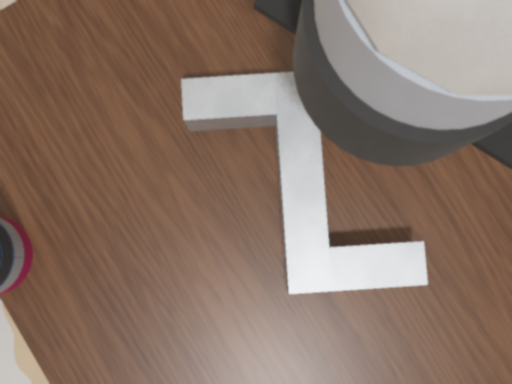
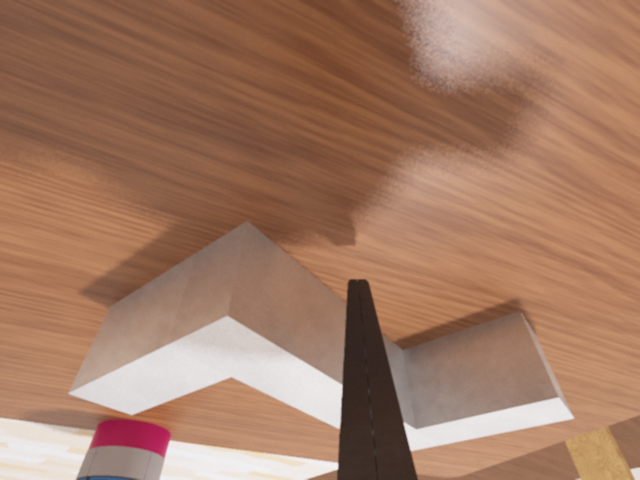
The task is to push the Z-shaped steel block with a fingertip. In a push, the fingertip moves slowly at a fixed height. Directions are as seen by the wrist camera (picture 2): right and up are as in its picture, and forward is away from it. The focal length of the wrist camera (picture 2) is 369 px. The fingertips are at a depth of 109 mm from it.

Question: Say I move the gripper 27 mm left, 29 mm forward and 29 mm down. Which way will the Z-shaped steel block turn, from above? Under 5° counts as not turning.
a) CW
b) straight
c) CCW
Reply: c

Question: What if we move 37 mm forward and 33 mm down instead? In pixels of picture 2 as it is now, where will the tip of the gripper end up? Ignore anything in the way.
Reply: (347, 355)

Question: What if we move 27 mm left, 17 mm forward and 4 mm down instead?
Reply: (272, 287)

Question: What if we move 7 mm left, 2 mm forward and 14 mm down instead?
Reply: (333, 328)

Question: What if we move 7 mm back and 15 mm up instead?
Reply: (359, 231)

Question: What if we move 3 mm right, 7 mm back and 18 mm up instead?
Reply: (371, 220)

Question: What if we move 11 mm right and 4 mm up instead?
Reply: (395, 268)
